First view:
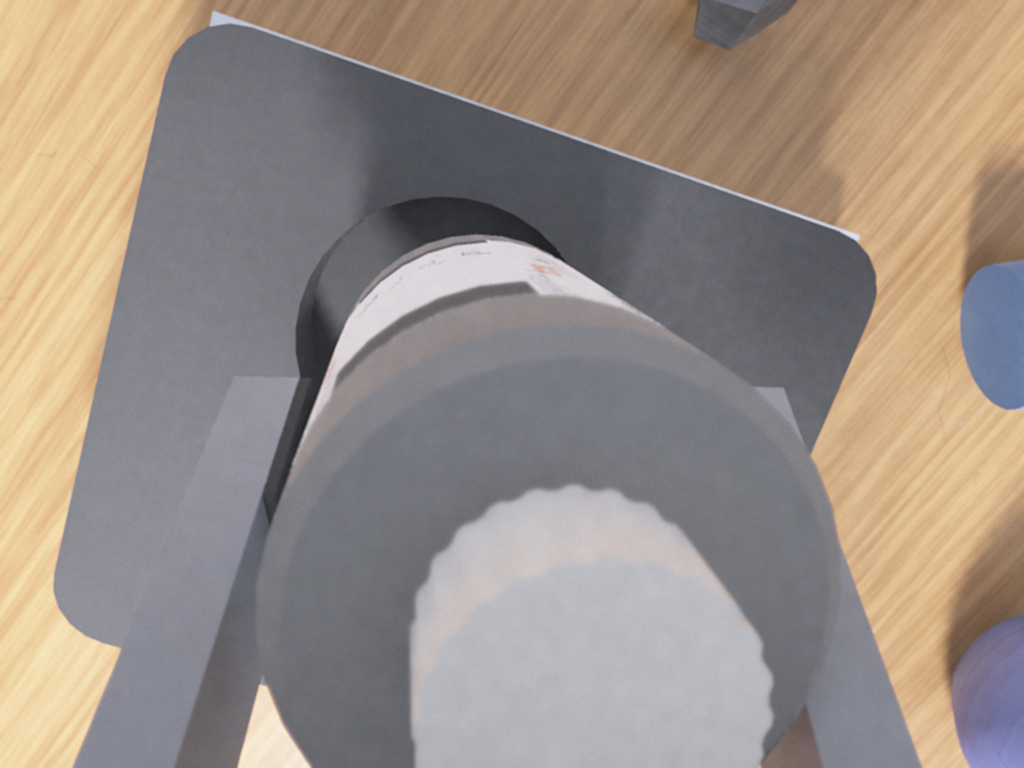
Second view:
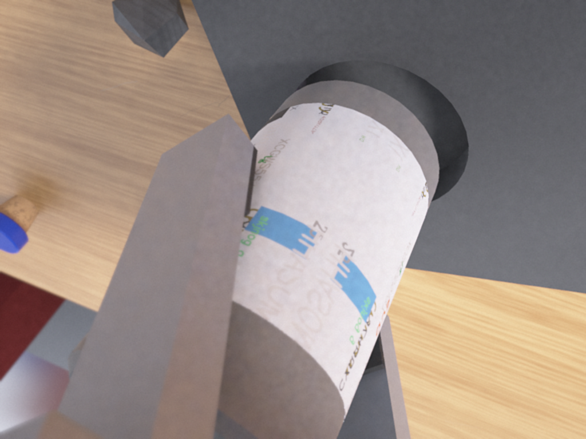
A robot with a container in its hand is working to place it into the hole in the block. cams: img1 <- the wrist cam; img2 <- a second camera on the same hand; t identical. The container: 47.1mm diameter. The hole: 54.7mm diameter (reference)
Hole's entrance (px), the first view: (444, 347)
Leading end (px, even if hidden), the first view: (477, 373)
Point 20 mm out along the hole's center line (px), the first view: (439, 373)
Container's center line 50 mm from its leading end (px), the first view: (511, 475)
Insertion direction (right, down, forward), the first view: [-0.03, -0.25, 0.97]
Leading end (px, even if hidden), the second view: (353, 156)
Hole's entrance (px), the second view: (372, 143)
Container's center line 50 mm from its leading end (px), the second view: (269, 294)
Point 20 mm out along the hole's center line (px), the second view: (350, 189)
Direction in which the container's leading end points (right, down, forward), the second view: [0.43, -0.66, 0.62]
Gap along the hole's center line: 13.2 mm
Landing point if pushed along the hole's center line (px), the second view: (367, 126)
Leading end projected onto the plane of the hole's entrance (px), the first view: (477, 356)
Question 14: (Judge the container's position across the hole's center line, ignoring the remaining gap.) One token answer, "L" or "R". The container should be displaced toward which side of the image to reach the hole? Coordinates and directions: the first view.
L
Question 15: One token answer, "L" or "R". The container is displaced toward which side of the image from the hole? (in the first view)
R
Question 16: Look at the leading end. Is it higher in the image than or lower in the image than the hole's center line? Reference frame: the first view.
Lower
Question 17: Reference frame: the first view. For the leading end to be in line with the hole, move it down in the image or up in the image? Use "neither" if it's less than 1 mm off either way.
Up
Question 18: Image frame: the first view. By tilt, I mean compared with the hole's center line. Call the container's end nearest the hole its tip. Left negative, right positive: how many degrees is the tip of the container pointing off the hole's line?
-5°
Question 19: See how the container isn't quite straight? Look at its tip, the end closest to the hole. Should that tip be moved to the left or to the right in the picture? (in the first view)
Right
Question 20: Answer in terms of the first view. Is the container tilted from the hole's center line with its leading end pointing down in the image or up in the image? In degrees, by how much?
0°
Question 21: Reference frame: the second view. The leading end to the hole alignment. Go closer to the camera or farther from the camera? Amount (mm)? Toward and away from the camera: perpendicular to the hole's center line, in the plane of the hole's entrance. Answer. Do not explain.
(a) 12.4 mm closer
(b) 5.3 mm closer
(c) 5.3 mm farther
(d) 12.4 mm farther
c
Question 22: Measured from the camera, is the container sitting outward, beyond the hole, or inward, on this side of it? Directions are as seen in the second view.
Inward
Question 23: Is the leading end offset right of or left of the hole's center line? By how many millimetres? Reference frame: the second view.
Left, 3.3 mm
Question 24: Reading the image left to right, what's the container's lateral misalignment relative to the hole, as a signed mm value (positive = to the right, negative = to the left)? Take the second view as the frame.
-3.3 mm
